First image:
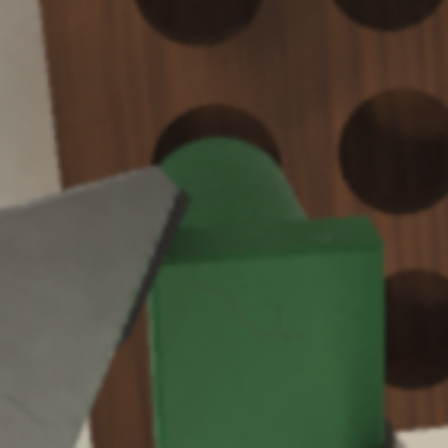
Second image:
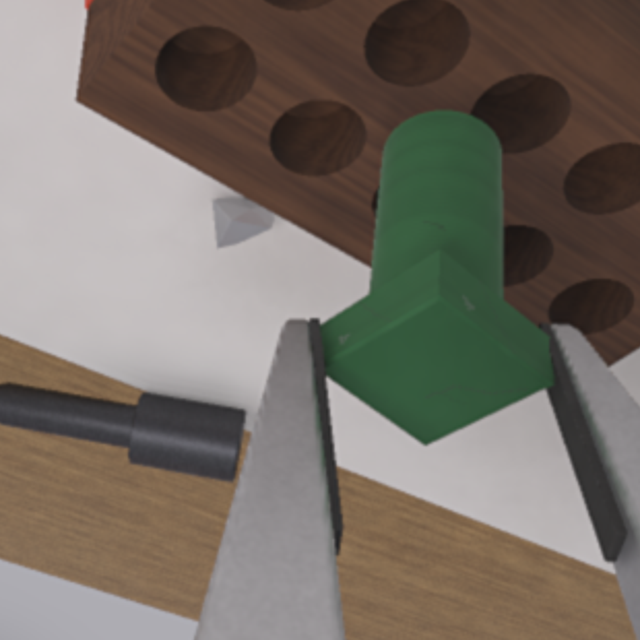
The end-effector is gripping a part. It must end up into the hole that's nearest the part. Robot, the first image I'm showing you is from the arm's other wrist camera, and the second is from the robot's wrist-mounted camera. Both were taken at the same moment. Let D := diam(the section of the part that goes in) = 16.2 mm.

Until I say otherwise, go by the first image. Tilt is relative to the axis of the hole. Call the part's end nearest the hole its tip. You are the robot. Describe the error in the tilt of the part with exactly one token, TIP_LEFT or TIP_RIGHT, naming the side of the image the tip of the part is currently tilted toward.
TIP_LEFT

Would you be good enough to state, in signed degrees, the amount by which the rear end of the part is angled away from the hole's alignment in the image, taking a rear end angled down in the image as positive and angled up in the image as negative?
+8°

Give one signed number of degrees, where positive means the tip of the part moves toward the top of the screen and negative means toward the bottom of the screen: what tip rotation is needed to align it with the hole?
-8

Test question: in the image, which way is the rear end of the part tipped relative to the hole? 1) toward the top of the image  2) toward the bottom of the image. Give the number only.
2
